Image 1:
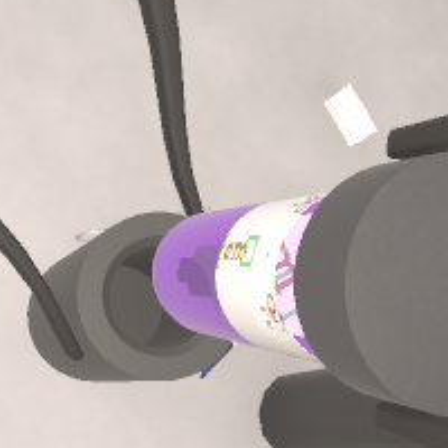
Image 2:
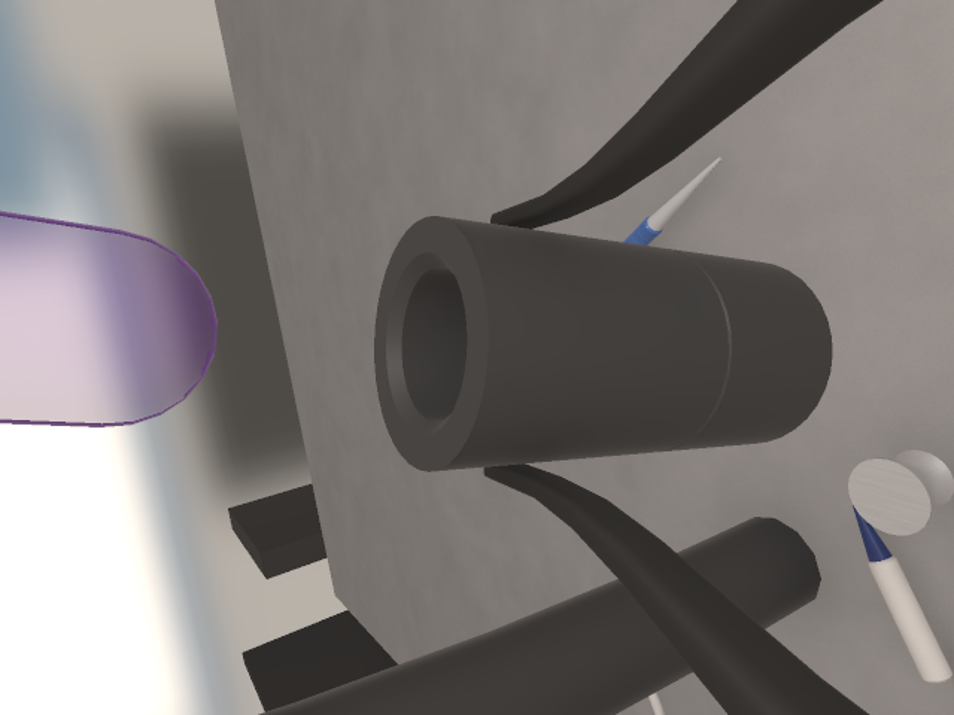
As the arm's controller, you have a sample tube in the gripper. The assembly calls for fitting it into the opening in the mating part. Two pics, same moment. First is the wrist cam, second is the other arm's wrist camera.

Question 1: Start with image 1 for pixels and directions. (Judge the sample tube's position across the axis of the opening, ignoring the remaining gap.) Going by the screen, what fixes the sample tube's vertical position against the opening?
Bring it lower
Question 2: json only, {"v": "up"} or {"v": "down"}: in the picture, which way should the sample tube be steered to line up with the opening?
{"v": "down"}
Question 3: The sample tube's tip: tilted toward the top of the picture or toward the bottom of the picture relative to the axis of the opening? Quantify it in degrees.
up, 5.7 deg
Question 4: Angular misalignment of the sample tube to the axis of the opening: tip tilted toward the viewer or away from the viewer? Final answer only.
away
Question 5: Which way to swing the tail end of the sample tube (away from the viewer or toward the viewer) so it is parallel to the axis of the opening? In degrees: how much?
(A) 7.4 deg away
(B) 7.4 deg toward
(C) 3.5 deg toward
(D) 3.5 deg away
D
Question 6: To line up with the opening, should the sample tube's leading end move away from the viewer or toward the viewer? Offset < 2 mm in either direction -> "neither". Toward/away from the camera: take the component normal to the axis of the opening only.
neither
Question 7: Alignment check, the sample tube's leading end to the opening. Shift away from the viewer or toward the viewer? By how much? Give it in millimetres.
away, 0.4 mm
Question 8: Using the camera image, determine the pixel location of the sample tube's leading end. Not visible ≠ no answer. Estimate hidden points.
(198, 272)
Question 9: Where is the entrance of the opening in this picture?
(163, 295)
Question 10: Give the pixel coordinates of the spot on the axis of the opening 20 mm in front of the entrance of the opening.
(189, 288)
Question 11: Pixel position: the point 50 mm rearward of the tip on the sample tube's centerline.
(287, 276)
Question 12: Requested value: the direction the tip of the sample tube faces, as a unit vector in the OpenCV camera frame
[-0.42, -0.03, 0.91]
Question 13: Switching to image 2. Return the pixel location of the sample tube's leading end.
(215, 338)
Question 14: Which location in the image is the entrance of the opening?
(421, 344)
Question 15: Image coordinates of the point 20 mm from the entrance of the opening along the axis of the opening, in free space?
(290, 340)
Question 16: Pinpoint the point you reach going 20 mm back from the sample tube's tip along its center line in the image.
(24, 320)
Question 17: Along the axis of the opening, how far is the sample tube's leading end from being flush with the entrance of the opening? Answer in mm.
30.0 mm
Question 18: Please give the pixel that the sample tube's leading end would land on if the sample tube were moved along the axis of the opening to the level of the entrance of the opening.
(429, 344)
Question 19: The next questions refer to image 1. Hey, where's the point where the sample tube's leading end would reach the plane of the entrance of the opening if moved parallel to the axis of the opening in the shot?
(158, 285)
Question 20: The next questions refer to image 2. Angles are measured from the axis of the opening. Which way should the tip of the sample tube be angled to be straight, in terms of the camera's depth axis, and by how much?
Away from the camera, 5.1°
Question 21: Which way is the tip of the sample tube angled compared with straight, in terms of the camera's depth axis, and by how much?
Toward the camera, 5.1°
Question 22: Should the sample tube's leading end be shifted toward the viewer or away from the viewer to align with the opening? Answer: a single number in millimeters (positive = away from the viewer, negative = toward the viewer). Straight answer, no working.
2.6
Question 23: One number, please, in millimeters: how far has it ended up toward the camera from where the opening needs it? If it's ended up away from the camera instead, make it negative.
+2.6 mm
